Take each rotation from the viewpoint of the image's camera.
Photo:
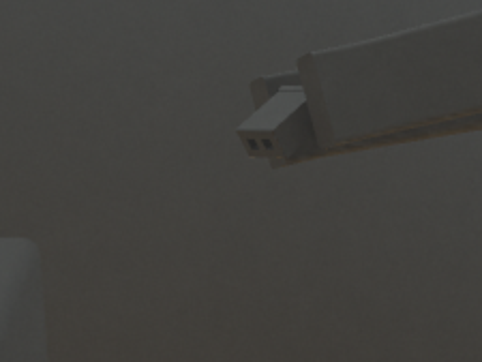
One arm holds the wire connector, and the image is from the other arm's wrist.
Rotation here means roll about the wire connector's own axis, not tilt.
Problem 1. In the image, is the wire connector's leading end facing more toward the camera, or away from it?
toward
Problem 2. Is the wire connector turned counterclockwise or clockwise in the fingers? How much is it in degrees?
clockwise, 16°
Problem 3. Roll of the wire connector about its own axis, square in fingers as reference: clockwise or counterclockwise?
clockwise
